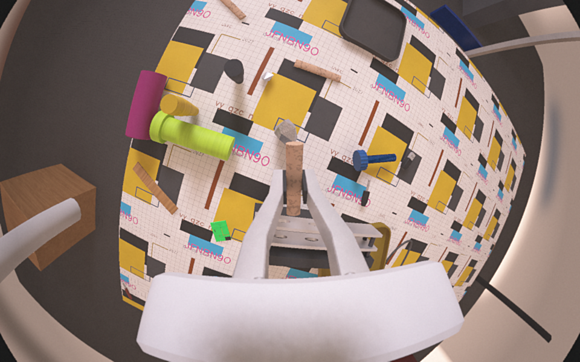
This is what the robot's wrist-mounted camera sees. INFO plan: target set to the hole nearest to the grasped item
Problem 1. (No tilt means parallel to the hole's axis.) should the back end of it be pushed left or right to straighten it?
right
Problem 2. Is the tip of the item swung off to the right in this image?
Yes.
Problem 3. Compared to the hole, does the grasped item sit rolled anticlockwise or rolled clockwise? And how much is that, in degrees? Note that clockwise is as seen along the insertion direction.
Unclear from this view: probably between 16° clockwise and 19° anticlockwise. I'd look again from closer, or from another side.
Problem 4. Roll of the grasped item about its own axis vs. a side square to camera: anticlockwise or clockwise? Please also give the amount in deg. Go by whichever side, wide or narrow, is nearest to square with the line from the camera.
Unclear from this view: somewhere between 4° clockwise and 31° anticlockwise. I'd look again from closer, or from another side.
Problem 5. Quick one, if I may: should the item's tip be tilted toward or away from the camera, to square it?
Toward
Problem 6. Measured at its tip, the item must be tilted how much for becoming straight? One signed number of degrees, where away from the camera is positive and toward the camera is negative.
-28°
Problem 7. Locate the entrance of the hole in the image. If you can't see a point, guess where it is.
(283, 220)
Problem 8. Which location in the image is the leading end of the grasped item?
(293, 213)
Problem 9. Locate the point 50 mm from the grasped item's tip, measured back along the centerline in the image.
(294, 163)
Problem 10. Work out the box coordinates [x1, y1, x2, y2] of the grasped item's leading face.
[286, 211, 300, 215]
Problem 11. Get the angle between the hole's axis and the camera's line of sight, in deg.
67°
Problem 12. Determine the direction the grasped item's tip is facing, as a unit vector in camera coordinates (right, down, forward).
[0.00, 0.78, 0.63]
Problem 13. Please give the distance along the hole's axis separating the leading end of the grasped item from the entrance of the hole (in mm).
7.3 mm
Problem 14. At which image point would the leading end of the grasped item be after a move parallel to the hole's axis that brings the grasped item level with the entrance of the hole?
(291, 221)
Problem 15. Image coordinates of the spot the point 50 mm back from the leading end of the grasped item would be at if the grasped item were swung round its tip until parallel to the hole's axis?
(305, 153)
